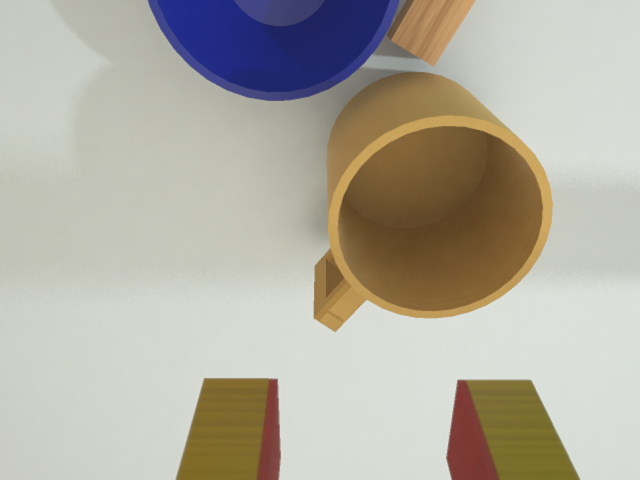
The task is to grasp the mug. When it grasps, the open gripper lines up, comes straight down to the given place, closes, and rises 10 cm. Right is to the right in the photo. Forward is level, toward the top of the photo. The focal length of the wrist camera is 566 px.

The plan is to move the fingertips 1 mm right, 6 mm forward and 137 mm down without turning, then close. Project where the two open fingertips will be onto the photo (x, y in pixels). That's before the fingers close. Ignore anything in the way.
[302, 177] and [390, 177]

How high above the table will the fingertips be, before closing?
36 mm

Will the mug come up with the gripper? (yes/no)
yes

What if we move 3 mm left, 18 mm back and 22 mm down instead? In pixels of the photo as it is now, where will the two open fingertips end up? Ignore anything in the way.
[276, 408] and [417, 409]

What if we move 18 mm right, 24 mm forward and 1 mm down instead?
[362, 324] and [548, 325]

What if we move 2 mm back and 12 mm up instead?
[275, 470] and [462, 471]

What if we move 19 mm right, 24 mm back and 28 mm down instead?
[354, 410] and [488, 411]

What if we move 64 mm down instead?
[293, 274] and [410, 274]

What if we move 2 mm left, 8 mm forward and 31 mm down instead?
[277, 309] and [421, 310]

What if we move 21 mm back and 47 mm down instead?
[291, 358] and [413, 359]
